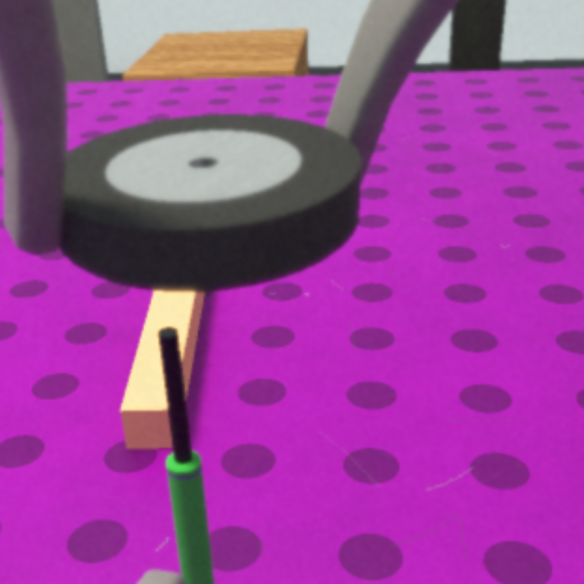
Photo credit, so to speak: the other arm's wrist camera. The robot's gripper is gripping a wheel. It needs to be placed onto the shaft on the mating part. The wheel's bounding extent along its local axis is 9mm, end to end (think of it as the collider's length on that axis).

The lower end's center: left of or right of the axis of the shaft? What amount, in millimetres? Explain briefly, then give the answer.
Lower end at (208, 221), shaft at (167, 331)
Gap along the axis ≈ 28.2 mm
Pushed straight on, it lands at (221, 378)
Its miss has a component of 48.5 px right
Scale that way ≈ 5.69 px/mm
Offset = 48.5 / 5.69 = 8.5 mm
So: right, 8.5 mm
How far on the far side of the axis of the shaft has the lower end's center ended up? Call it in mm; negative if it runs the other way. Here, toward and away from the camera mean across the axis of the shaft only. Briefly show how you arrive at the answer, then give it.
Lower end at (208, 221), shaft at (167, 331)
Gap along the axis ≈ 28.2 mm
Pushed straight on, it lands at (221, 378)
Its miss has a component of 52.3 px toward the camera
Scale that way ≈ 2.96 px/mm
Offset = 52.3 / 2.96 = 17.7 mm
So: -17.7
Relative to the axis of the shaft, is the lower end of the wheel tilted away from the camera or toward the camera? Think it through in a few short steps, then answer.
Lower end at (208, 221)
10 mm back along its center line: (202, 156)
If it were straight, that would be at (202, 156)
The difference has a component of 0.6 px toward the camera
At about 2.26 px/mm, that's 0.6 / 2.26 = 0.3 mm
Its top leans asin(0.3 / 10) = 2° that way, so its lower end points away from the camera
So: away
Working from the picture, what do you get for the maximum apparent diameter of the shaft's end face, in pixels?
21 px
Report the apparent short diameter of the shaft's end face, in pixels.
10 px
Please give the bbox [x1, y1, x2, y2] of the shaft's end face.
[157, 326, 178, 337]
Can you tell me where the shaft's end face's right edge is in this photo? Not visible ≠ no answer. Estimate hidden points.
(178, 330)
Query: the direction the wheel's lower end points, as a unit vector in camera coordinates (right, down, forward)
[0.06, 0.83, 0.55]
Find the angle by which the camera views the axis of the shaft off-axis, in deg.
60°
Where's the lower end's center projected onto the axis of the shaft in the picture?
(150, 186)
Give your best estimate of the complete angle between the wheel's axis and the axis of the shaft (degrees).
2°
